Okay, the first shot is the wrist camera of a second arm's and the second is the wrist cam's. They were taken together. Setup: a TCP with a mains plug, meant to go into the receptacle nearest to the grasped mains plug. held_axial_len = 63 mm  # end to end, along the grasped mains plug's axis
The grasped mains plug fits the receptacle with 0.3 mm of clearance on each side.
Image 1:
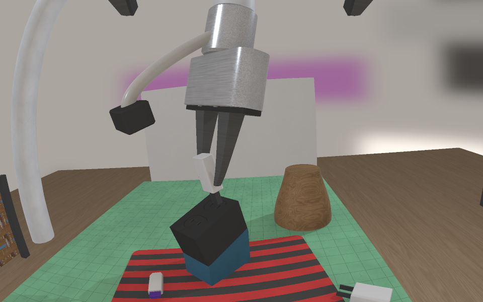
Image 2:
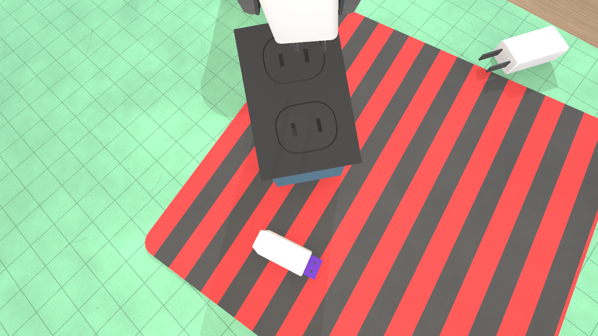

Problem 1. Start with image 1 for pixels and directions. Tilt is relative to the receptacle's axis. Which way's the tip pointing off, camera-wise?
Toward the camera.
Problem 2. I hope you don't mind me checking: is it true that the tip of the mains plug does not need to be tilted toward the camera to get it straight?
Yes
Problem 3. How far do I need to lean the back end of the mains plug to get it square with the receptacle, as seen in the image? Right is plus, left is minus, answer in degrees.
-2°
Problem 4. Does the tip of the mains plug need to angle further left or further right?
Further right
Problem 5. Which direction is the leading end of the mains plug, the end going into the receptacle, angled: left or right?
left
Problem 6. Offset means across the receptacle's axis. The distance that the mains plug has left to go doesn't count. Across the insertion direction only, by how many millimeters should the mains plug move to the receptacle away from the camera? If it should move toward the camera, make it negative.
+6.7 mm
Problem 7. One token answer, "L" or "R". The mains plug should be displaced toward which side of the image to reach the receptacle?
L
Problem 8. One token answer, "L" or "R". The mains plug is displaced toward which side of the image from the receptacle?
R
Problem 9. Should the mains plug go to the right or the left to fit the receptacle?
It should go to the left.
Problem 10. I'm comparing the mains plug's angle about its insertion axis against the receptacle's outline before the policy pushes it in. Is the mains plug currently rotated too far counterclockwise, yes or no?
No.
